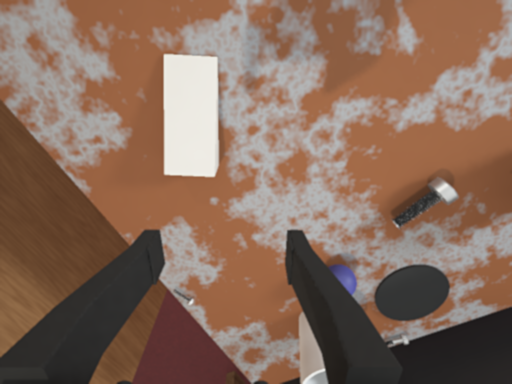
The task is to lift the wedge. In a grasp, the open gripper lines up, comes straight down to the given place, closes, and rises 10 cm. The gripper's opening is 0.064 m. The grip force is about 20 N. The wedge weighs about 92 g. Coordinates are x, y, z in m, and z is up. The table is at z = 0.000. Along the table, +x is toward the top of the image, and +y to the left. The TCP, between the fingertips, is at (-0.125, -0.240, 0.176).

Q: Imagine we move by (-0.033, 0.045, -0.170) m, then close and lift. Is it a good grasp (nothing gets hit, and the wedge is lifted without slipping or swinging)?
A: No.

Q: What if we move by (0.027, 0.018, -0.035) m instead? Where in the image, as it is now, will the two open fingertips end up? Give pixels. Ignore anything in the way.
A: (143, 174) and (251, 175)

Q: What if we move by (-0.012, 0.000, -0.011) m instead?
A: (171, 253) and (282, 253)

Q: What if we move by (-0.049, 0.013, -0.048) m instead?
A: (174, 262) and (259, 262)

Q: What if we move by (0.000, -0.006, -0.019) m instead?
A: (182, 227) and (292, 227)

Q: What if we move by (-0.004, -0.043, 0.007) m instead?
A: (244, 261) and (370, 261)

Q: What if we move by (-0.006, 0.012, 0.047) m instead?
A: (97, 334) and (266, 334)

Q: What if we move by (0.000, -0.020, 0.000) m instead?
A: (200, 246) and (323, 247)

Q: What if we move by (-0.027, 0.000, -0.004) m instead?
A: (171, 282) and (282, 282)
